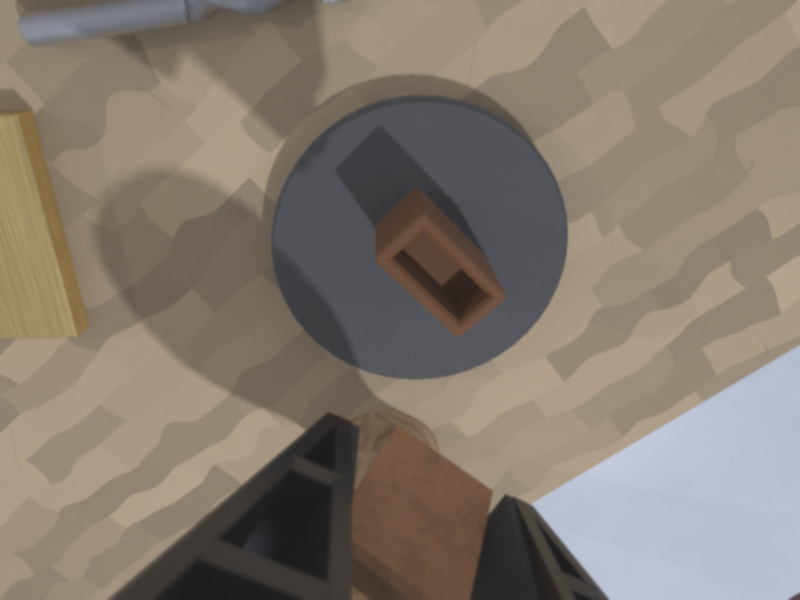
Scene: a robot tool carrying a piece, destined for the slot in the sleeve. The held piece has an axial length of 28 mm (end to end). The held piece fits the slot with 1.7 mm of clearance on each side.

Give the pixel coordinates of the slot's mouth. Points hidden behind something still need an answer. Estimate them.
(441, 278)
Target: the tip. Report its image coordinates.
(437, 466)
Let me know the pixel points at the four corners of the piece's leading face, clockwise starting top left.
(402, 429), (485, 488), (473, 503), (391, 445)
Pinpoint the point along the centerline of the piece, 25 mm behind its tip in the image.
(391, 576)
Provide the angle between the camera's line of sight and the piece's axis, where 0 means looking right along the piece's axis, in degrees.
31.7 deg
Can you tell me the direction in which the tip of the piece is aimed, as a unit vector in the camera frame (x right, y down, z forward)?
[0.27, -0.22, 0.94]
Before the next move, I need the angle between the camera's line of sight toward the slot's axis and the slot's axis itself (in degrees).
23.4 deg
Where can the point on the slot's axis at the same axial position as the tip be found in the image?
(470, 385)
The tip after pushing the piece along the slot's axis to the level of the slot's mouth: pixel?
(420, 341)
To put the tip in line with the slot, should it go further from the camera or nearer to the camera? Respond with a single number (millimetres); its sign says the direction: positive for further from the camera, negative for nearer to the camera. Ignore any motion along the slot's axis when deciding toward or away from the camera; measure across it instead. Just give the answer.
-14
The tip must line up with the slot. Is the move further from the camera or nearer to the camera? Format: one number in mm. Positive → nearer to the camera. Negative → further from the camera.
14
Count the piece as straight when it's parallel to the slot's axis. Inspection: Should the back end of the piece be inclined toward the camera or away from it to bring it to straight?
The back end should be inclined 14.7° away from the camera.
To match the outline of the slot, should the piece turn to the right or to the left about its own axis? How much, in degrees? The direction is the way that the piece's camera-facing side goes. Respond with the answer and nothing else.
Right, 16.2 deg
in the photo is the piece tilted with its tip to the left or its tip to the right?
right
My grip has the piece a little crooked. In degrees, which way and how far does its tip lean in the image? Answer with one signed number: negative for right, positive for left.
-15.3°
